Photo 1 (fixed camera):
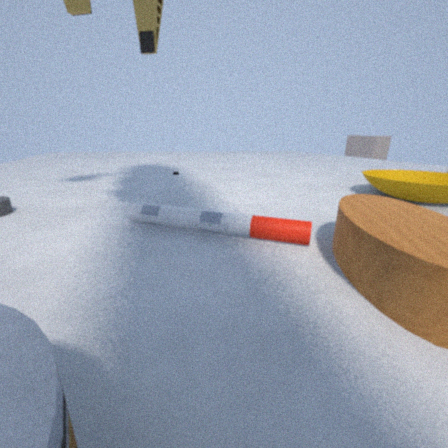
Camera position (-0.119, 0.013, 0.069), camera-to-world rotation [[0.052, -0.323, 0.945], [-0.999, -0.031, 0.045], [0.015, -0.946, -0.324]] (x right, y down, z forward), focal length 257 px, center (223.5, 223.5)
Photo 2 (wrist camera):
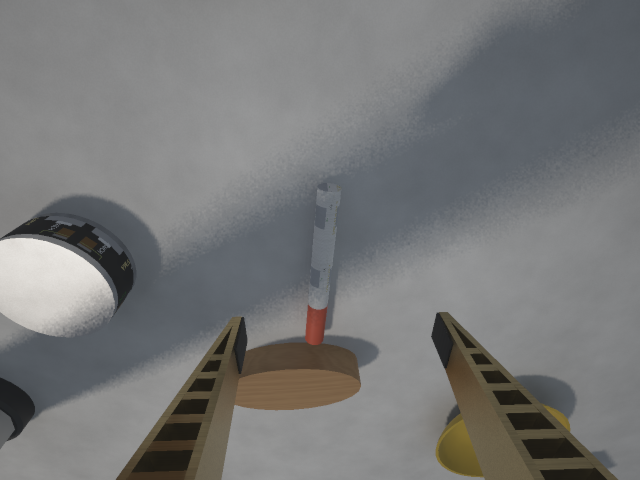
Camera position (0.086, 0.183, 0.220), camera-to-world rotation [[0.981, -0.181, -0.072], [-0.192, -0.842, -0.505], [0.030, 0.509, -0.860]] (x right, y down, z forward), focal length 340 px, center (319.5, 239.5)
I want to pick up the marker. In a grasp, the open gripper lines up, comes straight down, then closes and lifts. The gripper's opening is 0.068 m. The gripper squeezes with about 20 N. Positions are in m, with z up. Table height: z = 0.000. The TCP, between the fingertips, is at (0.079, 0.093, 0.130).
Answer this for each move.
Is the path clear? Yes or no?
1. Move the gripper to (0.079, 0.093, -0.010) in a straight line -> No
